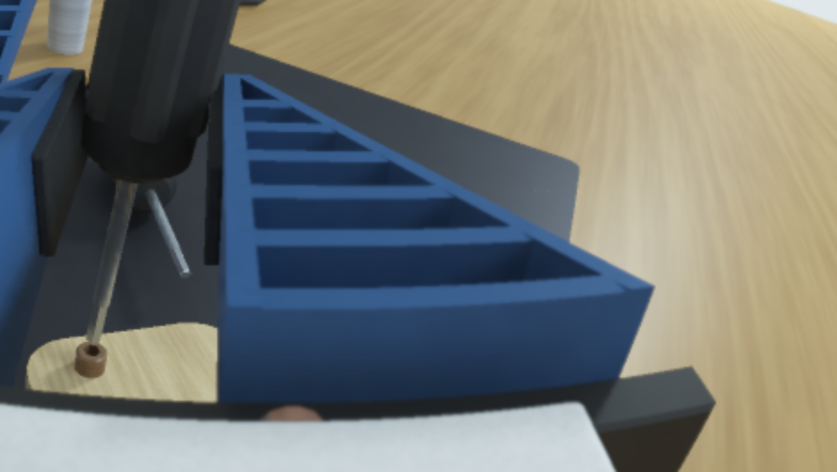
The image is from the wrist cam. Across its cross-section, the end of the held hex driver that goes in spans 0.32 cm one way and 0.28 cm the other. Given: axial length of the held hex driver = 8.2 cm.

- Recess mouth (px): (92, 350)
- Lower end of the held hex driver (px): (93, 338)
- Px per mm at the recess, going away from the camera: 3.4
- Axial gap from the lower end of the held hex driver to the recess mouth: 3.3 mm
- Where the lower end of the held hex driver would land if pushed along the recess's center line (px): (91, 350)
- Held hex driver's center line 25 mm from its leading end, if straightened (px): (106, 234)
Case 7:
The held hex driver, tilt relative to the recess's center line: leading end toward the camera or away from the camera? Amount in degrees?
Away, 3°
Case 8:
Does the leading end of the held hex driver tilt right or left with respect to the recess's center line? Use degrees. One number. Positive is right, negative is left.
-4
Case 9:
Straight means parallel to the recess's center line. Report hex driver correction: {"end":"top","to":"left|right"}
{"end":"top","to":"left"}
